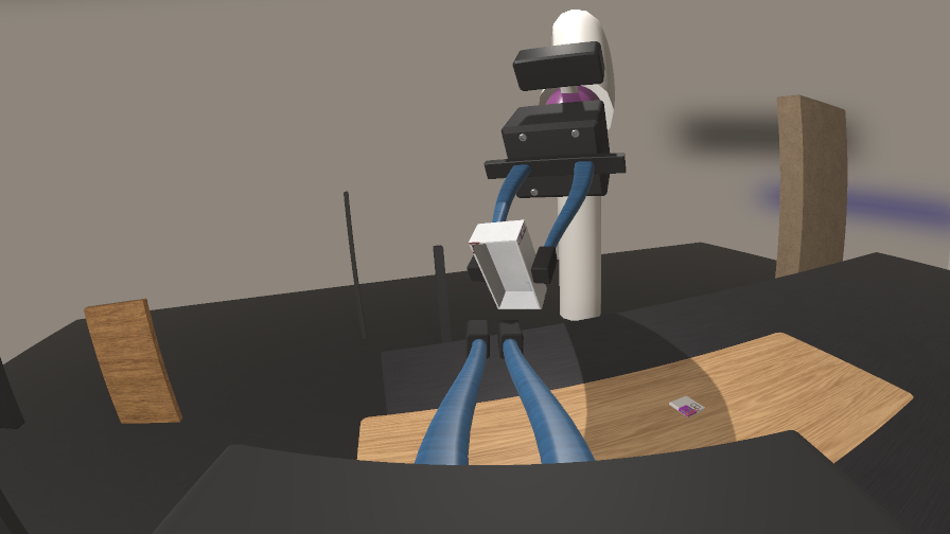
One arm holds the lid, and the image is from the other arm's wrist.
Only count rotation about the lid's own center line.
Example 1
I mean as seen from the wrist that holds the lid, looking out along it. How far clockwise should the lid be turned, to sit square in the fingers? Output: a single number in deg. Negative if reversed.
-4

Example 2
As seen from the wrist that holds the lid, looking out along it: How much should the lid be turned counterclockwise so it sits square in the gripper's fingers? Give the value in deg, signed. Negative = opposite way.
4

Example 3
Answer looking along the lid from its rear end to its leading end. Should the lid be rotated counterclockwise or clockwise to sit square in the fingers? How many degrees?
Counterclockwise, 4°
